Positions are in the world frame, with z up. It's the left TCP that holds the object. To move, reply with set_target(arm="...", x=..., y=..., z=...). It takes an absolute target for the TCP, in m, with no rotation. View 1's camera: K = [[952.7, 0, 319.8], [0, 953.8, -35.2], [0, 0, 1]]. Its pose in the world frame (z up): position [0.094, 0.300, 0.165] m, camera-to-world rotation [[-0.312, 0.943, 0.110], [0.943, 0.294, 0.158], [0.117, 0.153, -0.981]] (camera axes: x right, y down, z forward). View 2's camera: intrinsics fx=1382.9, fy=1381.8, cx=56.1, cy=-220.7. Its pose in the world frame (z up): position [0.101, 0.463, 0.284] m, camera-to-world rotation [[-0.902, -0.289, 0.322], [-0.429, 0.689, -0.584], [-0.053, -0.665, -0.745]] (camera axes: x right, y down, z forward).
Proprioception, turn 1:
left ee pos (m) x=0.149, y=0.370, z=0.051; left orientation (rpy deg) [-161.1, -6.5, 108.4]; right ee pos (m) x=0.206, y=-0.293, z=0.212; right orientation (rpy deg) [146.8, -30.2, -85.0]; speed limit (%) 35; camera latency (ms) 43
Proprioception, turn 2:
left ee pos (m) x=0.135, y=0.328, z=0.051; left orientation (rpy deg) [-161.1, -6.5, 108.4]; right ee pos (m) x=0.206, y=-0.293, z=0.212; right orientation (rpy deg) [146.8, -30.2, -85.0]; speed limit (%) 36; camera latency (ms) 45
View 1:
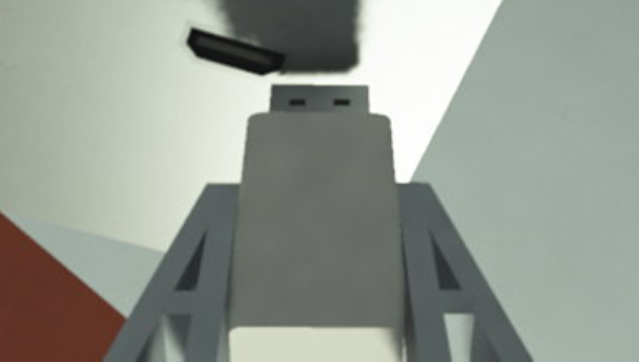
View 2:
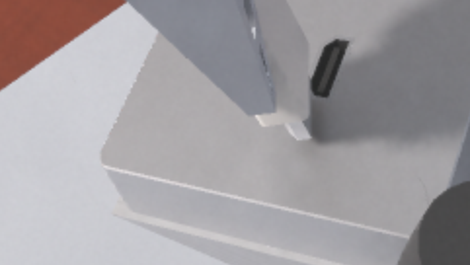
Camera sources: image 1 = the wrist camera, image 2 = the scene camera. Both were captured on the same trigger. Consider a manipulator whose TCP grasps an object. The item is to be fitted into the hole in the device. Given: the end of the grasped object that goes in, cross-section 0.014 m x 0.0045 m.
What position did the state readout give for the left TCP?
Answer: x=0.135, y=0.328, z=0.051
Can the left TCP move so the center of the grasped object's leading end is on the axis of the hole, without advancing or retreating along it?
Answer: set_target(arm="left", x=0.135, y=0.315, z=0.051)
